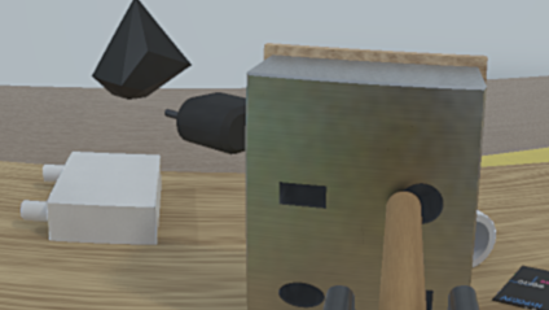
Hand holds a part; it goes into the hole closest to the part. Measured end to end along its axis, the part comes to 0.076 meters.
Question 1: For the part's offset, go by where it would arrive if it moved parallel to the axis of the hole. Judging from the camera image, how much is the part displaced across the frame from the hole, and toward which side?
4 mm toward the left

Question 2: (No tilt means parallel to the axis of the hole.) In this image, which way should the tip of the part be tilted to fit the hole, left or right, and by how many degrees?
Right, 2 degrees

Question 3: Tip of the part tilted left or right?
Left

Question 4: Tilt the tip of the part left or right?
Right
